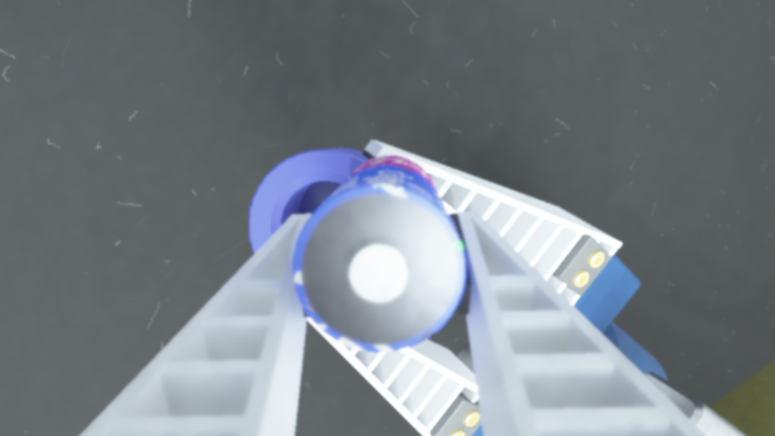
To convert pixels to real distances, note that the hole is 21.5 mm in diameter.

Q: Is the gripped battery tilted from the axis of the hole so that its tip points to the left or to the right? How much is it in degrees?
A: right, 1°
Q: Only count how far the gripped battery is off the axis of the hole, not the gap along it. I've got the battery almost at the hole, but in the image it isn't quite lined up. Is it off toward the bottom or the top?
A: top
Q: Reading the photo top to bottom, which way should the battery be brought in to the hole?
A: Toward the bottom
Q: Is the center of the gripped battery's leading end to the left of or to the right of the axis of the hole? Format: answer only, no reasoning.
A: right
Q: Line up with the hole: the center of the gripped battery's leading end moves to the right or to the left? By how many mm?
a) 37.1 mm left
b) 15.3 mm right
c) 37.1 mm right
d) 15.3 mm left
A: d
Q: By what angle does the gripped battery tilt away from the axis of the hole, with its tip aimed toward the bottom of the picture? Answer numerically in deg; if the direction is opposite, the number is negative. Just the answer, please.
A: -2
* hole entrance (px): [325, 227]
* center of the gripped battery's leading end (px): [390, 201]
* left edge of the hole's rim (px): [279, 227]
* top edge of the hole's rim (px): [324, 181]
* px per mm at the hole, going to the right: 4.3
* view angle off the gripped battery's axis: 7°
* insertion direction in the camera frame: [-0.01, -0.19, 0.98]
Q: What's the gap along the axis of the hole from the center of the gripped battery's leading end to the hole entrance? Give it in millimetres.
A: Unclear from nearly end-on: about 0 to 7 mm. A look from the side would help.
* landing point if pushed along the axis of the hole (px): [390, 200]
